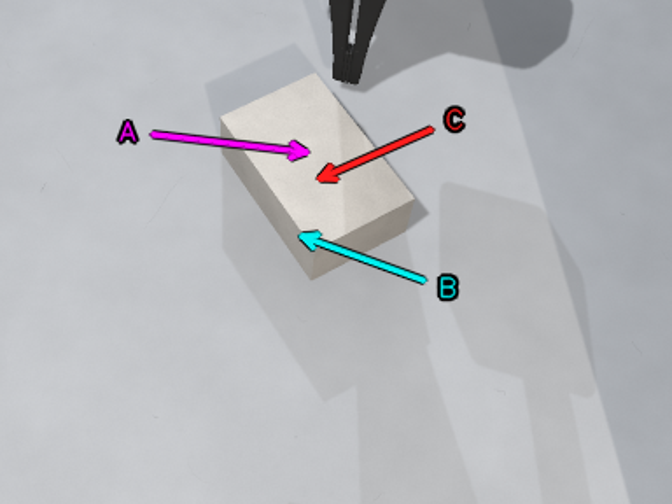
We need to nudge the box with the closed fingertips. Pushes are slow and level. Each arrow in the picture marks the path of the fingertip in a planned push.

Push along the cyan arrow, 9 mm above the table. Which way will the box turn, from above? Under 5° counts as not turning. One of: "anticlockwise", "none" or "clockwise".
clockwise

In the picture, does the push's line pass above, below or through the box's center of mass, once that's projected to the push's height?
Below it

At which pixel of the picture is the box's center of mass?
(313, 174)

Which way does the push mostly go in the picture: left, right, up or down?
left

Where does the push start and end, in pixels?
From (423, 280) to (302, 236)
